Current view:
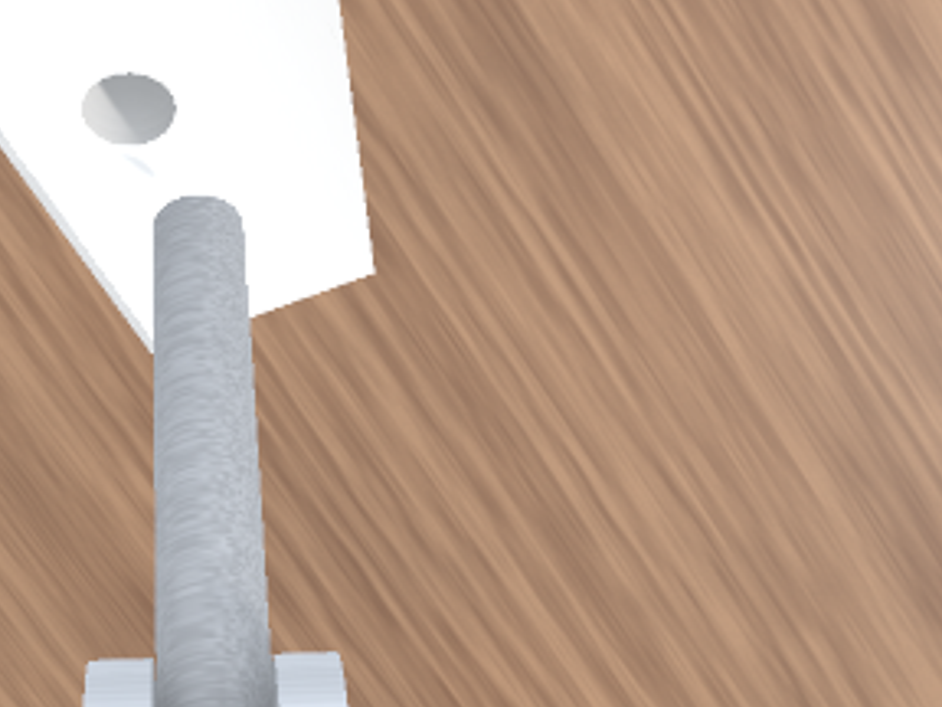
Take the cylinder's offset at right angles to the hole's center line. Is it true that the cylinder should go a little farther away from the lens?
No
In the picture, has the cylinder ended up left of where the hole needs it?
No
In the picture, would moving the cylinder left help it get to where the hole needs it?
Yes
